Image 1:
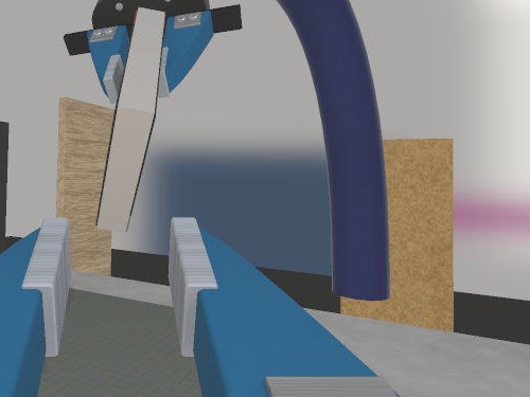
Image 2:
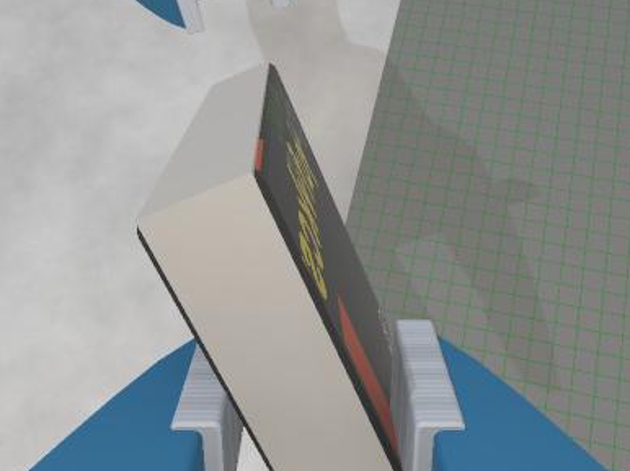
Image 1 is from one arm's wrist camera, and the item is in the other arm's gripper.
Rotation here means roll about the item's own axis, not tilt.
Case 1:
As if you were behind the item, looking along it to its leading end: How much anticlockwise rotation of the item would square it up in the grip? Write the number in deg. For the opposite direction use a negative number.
-23
